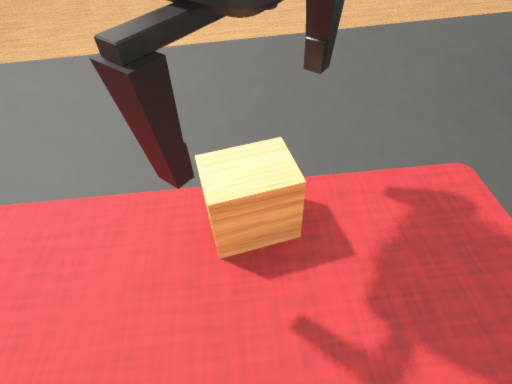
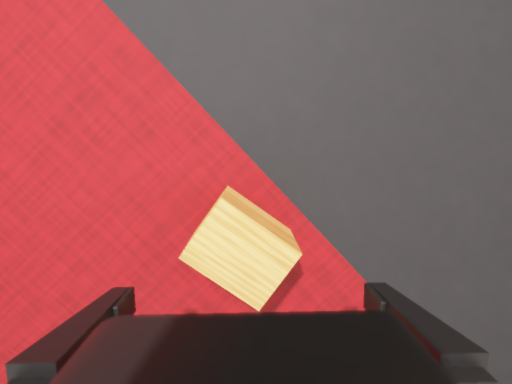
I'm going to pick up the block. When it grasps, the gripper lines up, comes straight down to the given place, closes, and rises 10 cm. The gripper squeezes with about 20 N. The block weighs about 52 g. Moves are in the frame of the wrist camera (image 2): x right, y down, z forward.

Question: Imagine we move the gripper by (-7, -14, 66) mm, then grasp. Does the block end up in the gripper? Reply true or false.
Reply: true
